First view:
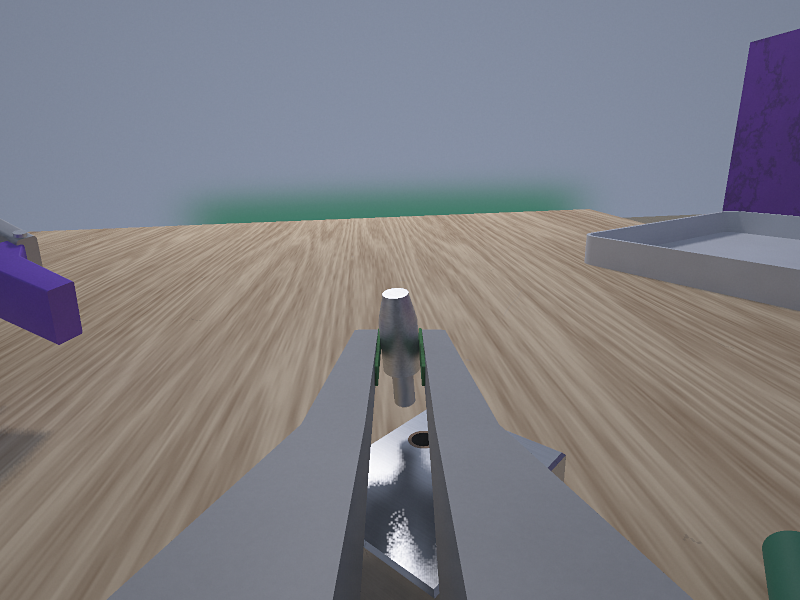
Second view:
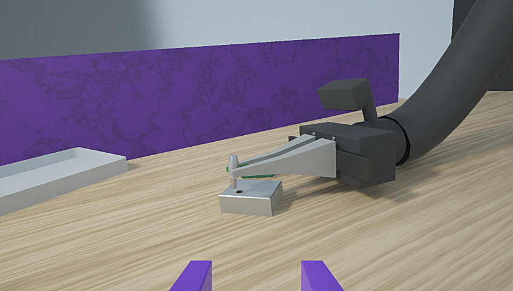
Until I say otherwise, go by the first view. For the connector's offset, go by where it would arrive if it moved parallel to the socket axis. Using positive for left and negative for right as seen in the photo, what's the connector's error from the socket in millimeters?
+4 mm
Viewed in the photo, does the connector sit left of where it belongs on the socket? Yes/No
Yes
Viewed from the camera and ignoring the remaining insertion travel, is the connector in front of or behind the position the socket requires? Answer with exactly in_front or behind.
behind
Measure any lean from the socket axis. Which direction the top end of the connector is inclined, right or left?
It is inclined to the left.
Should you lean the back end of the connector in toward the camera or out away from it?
away
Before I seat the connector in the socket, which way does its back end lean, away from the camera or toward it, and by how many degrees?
Toward the camera, by 7.1 degrees.
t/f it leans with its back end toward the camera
true
